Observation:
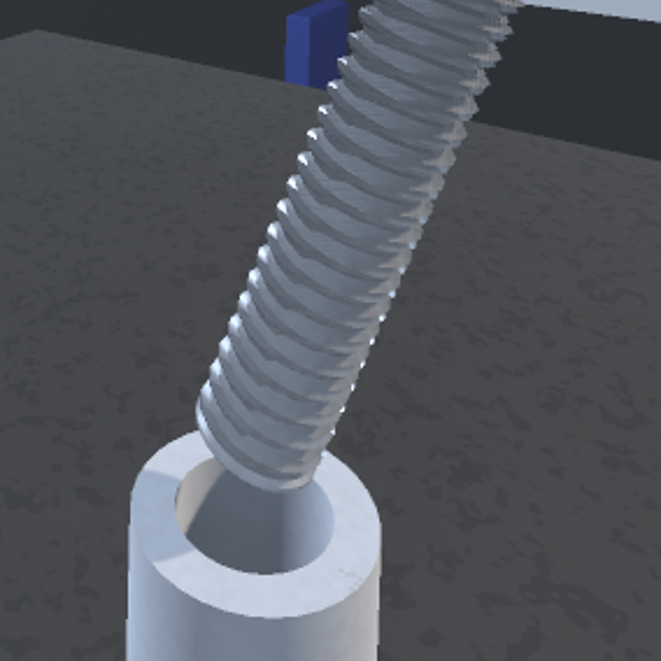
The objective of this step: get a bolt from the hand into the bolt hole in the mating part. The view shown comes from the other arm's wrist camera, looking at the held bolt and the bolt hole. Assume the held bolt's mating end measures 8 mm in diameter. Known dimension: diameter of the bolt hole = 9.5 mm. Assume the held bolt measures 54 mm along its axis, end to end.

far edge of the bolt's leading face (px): (256, 394)
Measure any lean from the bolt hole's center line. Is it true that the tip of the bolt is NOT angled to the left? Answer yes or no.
no
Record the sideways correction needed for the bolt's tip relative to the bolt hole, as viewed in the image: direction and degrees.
Right, 19°
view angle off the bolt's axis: 54 degrees
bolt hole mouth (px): (253, 508)
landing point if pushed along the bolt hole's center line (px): (251, 504)
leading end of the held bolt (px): (253, 438)
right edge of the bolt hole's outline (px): (334, 518)
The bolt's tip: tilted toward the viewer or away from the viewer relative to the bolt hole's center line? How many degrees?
4 degrees away
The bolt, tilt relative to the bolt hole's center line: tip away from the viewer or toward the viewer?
away
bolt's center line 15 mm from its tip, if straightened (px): (260, 191)
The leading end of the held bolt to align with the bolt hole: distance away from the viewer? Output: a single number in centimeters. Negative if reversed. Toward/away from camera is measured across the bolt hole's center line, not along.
0.0
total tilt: 20 degrees
